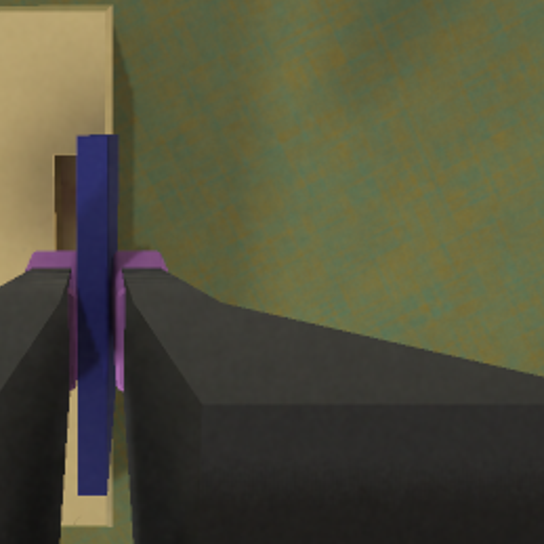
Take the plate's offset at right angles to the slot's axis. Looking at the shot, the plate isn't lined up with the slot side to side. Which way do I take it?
Left

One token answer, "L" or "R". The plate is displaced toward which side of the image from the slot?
R

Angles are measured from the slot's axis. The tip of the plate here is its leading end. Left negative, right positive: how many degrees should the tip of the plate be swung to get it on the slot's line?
-2°

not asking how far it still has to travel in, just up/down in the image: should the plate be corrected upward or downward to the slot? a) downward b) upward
a

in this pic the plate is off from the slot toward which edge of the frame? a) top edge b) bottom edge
a

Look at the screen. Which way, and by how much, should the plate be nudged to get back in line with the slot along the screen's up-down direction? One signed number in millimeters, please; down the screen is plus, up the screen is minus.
+5.1 mm
